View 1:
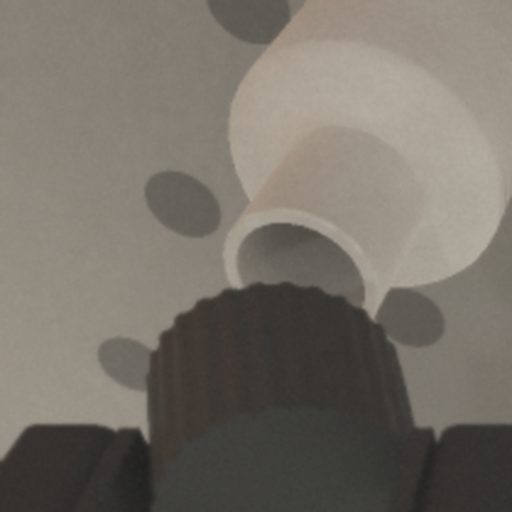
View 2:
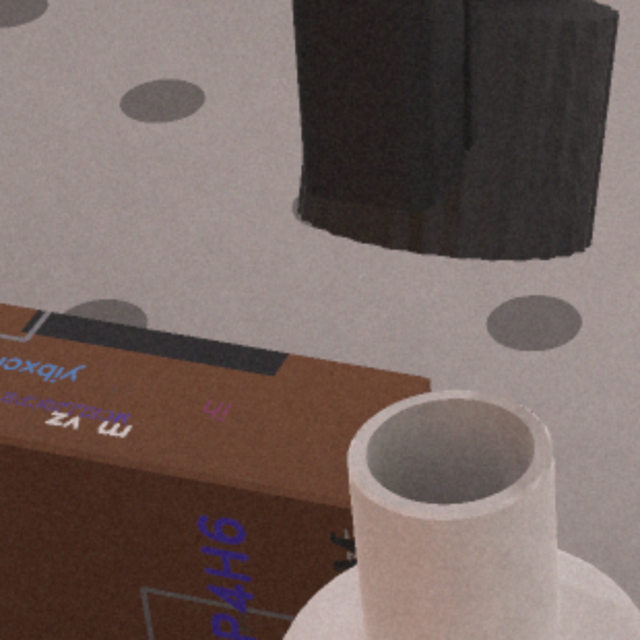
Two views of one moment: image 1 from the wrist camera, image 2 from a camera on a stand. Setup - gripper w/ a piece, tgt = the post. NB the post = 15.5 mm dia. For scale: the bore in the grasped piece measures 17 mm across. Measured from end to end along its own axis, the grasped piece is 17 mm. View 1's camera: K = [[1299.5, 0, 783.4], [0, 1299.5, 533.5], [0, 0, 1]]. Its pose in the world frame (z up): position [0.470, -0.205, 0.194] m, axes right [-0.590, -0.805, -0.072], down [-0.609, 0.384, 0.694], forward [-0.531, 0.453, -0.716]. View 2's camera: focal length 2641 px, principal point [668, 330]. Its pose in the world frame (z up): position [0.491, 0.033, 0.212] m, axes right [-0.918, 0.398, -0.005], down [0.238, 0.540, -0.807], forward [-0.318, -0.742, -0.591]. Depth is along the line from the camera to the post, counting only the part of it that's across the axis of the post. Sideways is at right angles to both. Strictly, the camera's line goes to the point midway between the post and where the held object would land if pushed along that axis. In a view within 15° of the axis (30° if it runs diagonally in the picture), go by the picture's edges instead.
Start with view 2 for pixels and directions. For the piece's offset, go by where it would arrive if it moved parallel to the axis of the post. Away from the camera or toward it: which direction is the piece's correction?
Toward the camera.

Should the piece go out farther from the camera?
No

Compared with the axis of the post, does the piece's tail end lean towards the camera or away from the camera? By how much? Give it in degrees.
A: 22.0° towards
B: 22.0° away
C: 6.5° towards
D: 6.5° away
B
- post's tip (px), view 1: [301, 279]
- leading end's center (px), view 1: [278, 382]
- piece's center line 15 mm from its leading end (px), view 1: [294, 493]
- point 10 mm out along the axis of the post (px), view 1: [265, 337]
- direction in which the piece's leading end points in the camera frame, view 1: [-0.34, -0.68, 0.65]
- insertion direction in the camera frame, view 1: [0.07, -0.69, 0.72]
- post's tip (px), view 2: [450, 450]
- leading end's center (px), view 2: [445, 226]
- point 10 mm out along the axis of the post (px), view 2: [443, 343]
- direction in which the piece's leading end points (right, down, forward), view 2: [-0.13, 0.97, 0.23]
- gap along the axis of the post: 17.5 mm
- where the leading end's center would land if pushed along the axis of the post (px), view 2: [458, 415]
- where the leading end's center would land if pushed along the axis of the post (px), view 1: [340, 275]
